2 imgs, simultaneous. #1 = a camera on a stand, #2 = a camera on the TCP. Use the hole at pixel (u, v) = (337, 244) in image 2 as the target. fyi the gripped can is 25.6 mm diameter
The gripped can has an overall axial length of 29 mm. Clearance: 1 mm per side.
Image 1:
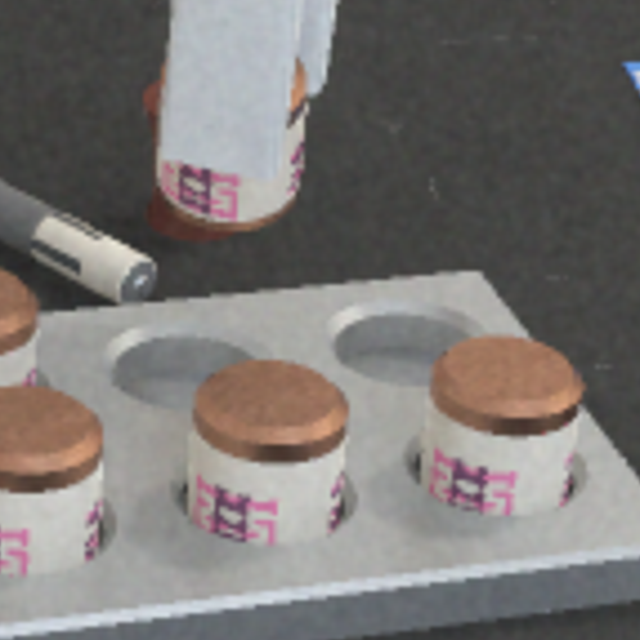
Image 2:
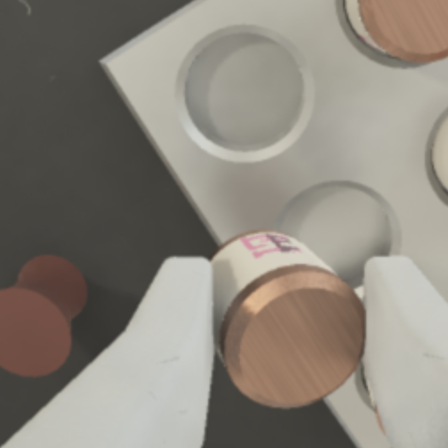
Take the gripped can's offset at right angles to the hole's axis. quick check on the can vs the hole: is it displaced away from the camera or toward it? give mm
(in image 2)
toward the camera, 3.7 mm

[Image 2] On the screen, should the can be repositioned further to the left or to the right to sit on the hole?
It should be repositioned further to the right.

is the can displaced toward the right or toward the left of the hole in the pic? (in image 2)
toward the left

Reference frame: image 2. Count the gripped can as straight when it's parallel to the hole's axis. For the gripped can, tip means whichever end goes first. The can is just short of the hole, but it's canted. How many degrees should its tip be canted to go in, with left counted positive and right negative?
-15.4°
